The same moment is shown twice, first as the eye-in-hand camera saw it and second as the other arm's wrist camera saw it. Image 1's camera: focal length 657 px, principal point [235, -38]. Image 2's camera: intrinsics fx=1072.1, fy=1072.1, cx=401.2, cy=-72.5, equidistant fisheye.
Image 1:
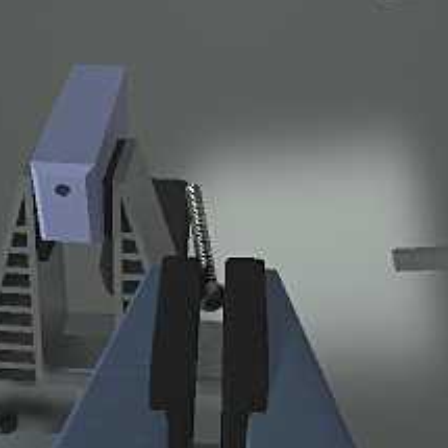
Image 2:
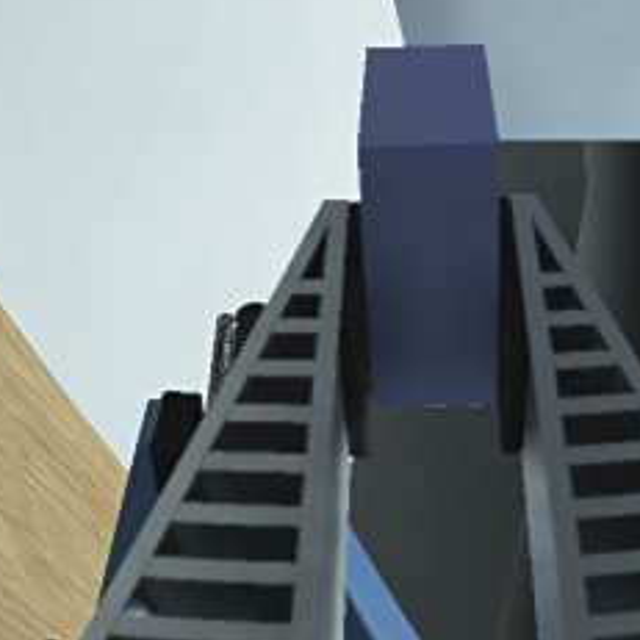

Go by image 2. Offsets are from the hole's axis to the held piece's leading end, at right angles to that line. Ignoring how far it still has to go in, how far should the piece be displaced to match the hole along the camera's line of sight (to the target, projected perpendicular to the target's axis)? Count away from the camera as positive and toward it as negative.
-12.9 mm
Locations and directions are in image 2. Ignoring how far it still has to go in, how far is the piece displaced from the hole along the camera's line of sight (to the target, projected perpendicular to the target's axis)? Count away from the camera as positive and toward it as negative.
+12.9 mm
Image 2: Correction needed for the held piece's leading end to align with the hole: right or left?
Right
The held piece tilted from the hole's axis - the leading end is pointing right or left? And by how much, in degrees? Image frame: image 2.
Right, 12.3 deg
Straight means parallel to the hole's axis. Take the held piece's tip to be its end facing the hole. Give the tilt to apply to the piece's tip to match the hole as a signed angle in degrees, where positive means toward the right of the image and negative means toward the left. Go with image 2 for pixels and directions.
-12.3°
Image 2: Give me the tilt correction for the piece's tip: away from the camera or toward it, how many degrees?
Away from the camera, 4.4°
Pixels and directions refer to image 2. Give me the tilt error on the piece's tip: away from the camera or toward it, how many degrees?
Toward the camera, 4.4°
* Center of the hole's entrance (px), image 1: [63, 190]
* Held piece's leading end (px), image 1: [192, 189]
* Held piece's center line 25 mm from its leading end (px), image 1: [211, 299]
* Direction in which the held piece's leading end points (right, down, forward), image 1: [-0.18, -0.41, 0.89]
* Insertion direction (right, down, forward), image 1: [0.04, -0.46, 0.89]
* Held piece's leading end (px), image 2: [227, 318]
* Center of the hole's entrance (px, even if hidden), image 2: [431, 323]
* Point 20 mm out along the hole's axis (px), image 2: [434, 433]
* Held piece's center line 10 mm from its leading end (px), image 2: [220, 368]
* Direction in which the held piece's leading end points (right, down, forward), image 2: [0.19, -0.92, -0.35]
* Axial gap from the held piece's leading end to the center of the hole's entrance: 6.5 mm
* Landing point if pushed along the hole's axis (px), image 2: [221, 282]
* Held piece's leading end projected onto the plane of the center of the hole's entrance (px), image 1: [196, 164]
